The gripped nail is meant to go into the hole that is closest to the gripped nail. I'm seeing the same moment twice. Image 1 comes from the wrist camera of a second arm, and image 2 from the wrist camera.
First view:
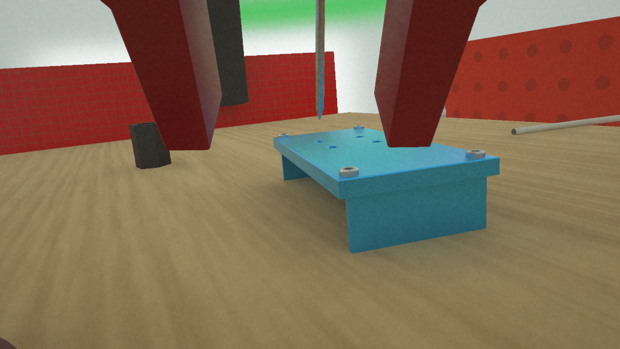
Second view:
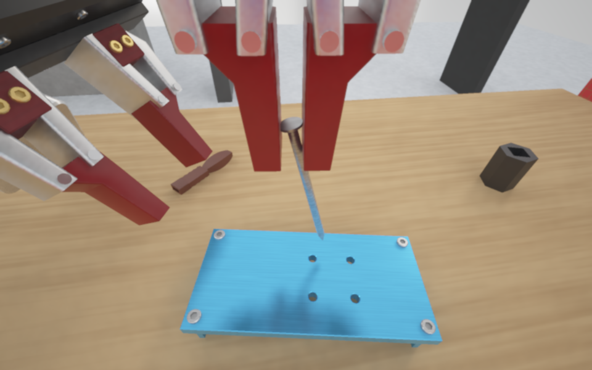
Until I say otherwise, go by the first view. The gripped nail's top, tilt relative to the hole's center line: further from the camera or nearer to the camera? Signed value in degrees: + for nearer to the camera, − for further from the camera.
+13

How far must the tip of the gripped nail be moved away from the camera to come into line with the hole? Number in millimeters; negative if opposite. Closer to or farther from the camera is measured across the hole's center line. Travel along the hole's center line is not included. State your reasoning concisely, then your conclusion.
The first view: tip at [319, 119], hole at [332, 147]
The second view: tip at [322, 240], hole at [312, 258]
Let g be the gap along the axis, d the offset away from the first view's camera, and s the offset to the right in the first view
s ≈ -5.2 mm
In the first view it looks 13.3 mm out along the axis: 0.99 g + 0.16 d = 13.3
In the second view it looks 4.4 mm across the axis (right is positive): 0.98 d - 0.18 s = 4.4
Solving: g = 12.9 mm, d = 3.5 mm
Answer: -3.5
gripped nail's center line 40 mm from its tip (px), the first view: [320, 29]
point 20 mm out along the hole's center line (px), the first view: [329, 103]
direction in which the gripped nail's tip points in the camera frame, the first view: [0.01, 0.90, 0.43]
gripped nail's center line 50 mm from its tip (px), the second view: [304, 174]
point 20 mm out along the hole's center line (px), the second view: [314, 238]
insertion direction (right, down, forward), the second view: [-0.02, 0.72, 0.69]
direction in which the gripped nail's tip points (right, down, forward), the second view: [0.22, 0.70, 0.68]
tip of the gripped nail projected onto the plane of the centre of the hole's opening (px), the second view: [320, 252]
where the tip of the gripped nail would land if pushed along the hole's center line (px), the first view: [321, 146]

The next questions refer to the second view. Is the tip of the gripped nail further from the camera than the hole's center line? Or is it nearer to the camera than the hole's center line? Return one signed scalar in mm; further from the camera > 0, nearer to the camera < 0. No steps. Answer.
+4.6
